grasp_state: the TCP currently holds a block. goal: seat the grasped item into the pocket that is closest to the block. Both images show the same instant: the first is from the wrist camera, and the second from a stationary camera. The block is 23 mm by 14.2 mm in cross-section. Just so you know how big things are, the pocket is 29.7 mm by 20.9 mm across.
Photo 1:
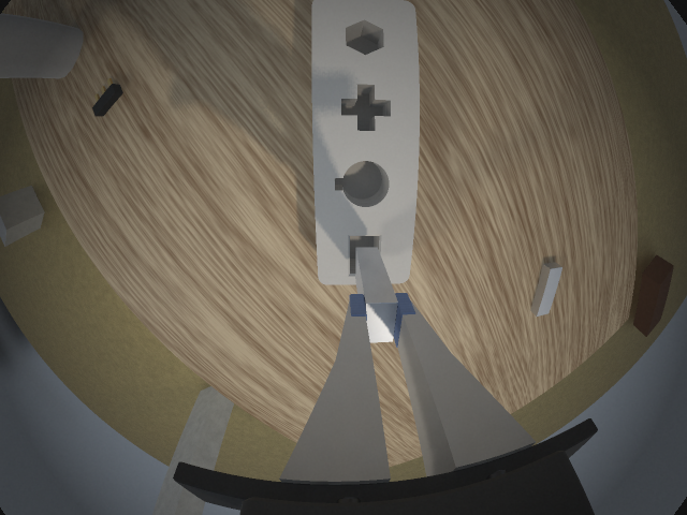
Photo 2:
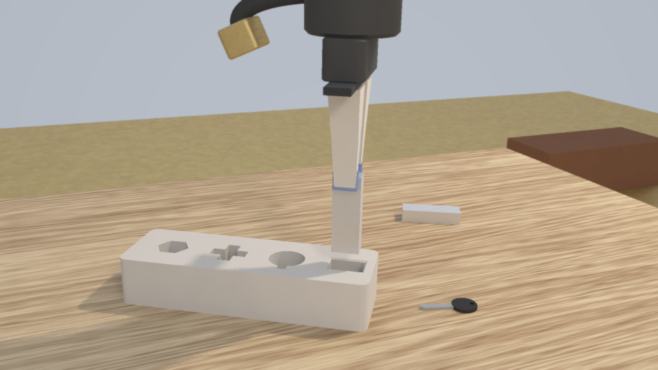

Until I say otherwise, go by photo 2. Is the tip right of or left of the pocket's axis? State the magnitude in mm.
0.7 mm left
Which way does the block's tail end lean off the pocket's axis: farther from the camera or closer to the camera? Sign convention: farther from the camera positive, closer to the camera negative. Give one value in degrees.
0
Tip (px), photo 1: (366, 263)
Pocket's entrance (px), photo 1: (364, 256)
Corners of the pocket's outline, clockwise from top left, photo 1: (350, 236), (379, 236), (377, 274), (349, 274)
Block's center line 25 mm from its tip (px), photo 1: (370, 280)
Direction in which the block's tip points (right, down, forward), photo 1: [-0.01, -0.41, 0.91]
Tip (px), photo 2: (346, 249)
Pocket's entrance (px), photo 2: (346, 264)
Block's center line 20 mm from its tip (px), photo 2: (346, 227)
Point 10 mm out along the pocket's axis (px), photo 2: (346, 253)
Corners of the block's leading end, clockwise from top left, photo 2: (334, 244), (361, 247), (358, 254), (330, 251)
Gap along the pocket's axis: 13.8 mm
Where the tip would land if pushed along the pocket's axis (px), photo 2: (345, 264)
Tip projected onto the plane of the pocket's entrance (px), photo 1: (364, 255)
